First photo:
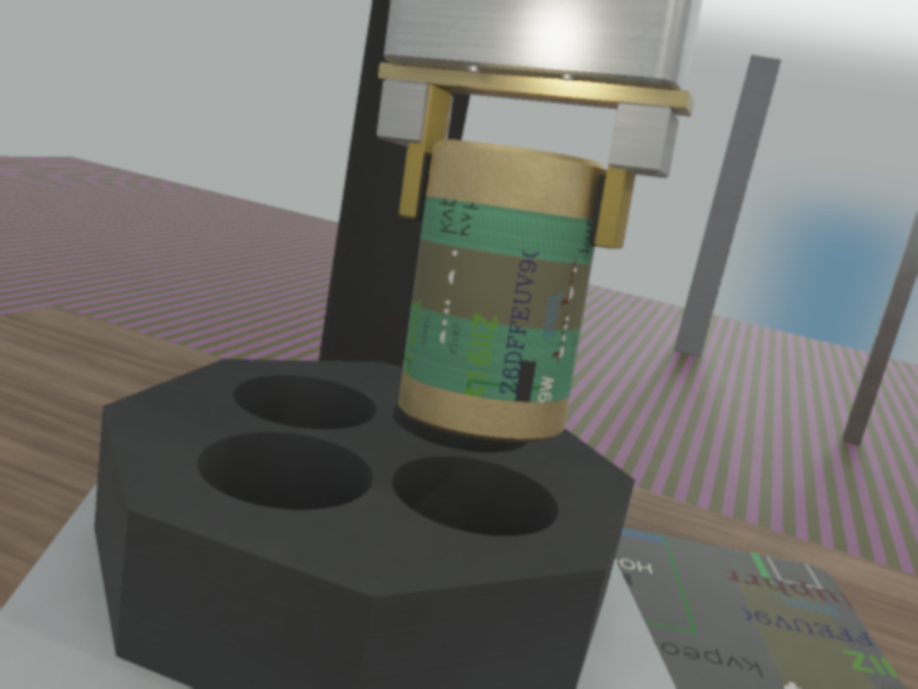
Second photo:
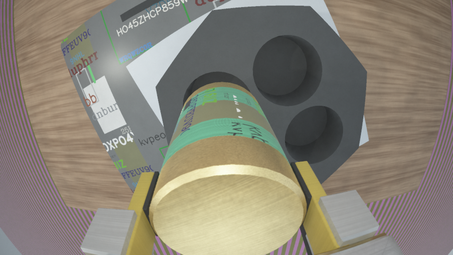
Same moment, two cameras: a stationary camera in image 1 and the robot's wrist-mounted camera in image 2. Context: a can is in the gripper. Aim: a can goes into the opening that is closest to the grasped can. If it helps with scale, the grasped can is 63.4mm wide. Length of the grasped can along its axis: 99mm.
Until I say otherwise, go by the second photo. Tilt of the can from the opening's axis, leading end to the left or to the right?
Left
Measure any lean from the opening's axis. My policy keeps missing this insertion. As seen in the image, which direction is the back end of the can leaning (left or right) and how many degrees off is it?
Right, 5.5 degrees
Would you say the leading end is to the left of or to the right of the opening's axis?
Right
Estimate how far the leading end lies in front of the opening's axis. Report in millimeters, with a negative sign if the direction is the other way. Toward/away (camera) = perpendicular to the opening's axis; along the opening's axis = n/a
-1.5
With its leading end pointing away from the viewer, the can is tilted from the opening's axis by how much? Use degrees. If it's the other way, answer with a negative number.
-4.1
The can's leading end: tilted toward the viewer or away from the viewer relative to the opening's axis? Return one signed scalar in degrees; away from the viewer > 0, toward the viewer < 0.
-4.1
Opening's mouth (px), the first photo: [475, 492]
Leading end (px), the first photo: [480, 418]
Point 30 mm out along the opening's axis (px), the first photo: [490, 420]
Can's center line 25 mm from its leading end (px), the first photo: [490, 353]
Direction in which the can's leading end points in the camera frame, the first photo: [-0.14, 0.98, 0.16]
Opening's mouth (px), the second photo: [217, 107]
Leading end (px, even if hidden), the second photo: [221, 120]
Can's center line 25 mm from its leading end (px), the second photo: [222, 136]
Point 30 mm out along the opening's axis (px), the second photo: [215, 118]
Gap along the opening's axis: 28.8 mm
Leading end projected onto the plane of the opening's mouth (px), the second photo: [223, 109]
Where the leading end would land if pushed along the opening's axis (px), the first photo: [466, 486]
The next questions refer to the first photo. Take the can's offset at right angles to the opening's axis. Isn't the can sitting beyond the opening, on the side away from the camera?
Yes
